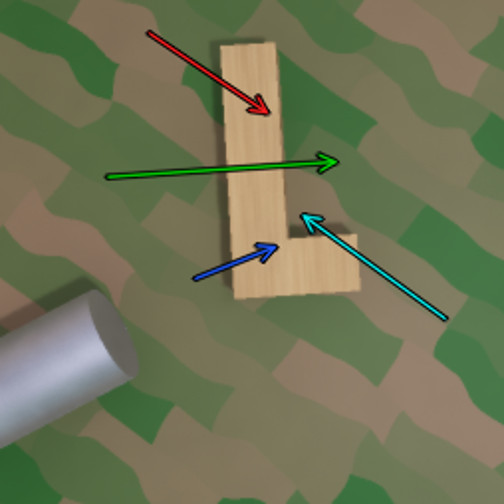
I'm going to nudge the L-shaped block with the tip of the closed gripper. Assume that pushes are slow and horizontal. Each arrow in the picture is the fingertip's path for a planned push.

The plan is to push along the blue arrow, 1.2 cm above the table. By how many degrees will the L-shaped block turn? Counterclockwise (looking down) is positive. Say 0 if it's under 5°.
20
